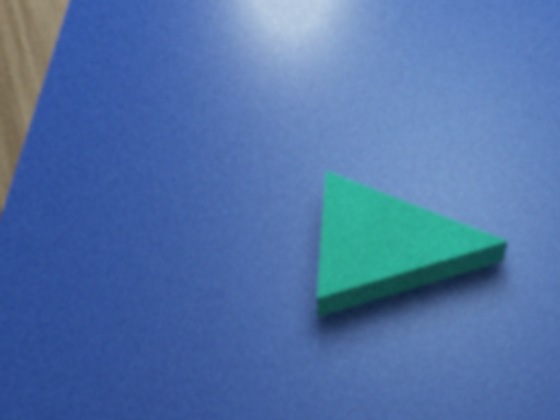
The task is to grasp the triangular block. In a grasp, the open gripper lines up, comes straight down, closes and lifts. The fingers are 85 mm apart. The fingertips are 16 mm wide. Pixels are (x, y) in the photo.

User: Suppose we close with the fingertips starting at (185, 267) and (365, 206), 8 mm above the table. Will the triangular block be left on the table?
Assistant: Yes
